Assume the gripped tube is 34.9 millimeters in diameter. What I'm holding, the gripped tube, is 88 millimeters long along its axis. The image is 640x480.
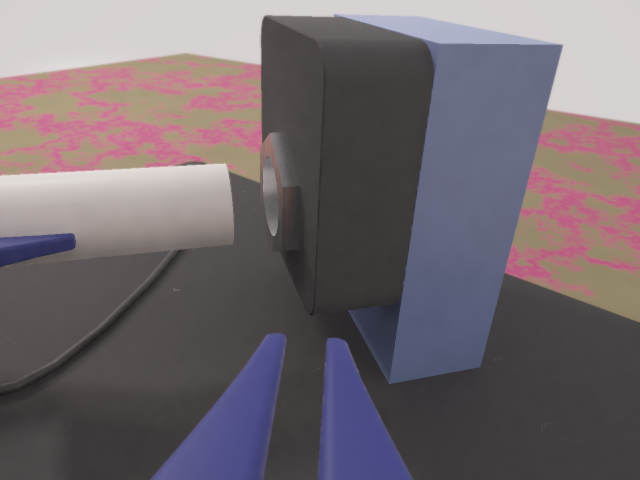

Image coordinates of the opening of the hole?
(270, 196)
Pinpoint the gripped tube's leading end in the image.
(228, 204)
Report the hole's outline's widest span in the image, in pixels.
80
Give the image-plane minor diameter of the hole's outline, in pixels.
14
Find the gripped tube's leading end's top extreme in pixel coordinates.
(224, 163)
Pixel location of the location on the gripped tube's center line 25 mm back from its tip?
(168, 208)
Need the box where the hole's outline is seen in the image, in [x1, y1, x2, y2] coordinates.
[262, 155, 278, 235]
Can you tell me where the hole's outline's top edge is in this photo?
(266, 155)
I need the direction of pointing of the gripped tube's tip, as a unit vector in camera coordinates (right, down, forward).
[0.96, -0.10, 0.27]
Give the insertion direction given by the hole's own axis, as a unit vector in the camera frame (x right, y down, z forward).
[0.96, -0.10, 0.27]
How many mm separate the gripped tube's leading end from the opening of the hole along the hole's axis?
19.0 mm
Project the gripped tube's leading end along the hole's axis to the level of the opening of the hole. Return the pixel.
(271, 201)
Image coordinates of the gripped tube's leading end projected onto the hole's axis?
(227, 199)
